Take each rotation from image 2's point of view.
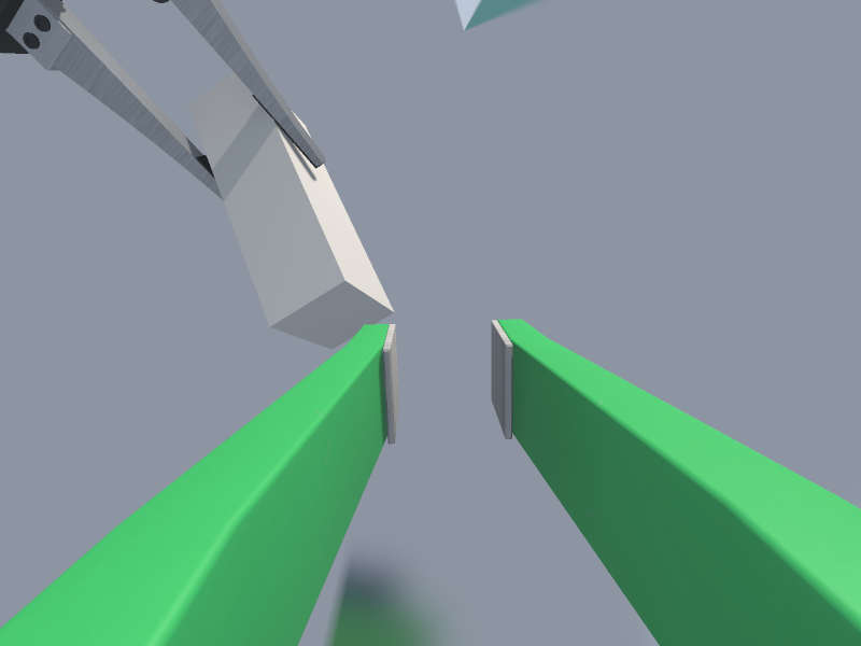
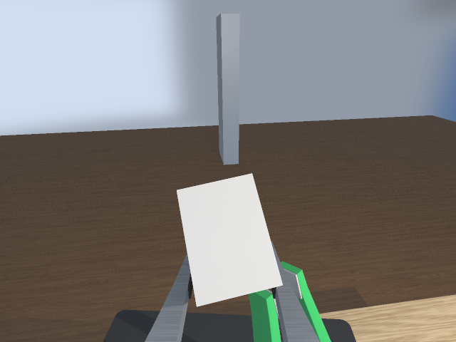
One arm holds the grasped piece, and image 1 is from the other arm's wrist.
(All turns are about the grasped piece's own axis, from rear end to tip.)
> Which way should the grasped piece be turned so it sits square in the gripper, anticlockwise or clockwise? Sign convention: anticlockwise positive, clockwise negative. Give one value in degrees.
-12.9
